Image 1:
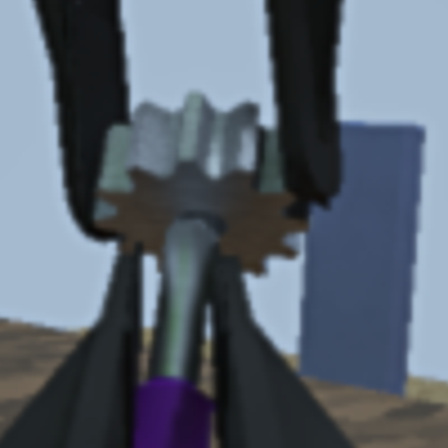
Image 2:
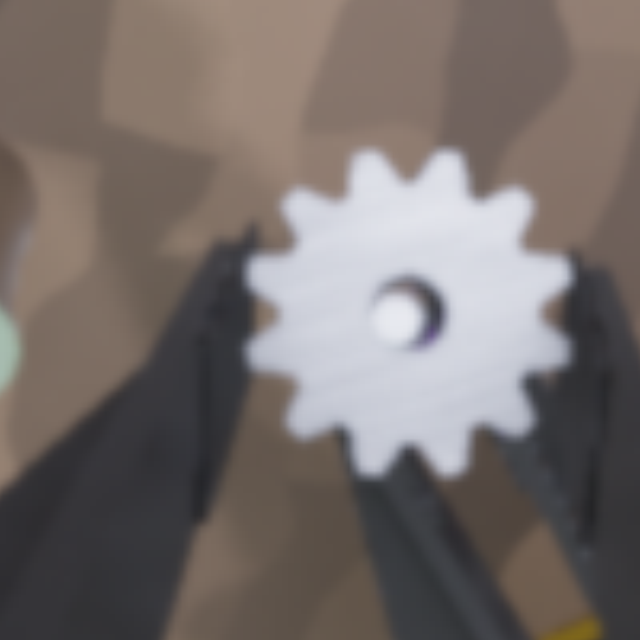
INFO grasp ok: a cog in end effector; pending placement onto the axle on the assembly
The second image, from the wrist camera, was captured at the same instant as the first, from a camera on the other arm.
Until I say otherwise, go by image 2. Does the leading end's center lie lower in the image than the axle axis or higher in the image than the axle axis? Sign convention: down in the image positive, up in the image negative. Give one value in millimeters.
0.2
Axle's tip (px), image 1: [192, 228]
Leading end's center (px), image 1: [201, 225]
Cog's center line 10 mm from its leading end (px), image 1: [208, 169]
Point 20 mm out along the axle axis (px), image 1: [206, 120]
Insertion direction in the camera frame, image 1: [-0.10, 0.88, -0.47]
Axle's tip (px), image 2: [395, 319]
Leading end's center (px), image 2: [408, 320]
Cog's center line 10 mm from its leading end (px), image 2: [409, 314]
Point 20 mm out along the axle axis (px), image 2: [394, 303]
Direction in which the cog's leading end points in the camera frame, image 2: [-0.06, 0.01, 1.00]
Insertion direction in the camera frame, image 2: [-0.06, 0.01, 1.00]
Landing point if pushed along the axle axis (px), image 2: [408, 320]
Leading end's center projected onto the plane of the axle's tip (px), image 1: [200, 226]

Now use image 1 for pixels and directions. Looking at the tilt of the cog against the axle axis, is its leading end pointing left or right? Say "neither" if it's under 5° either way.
neither
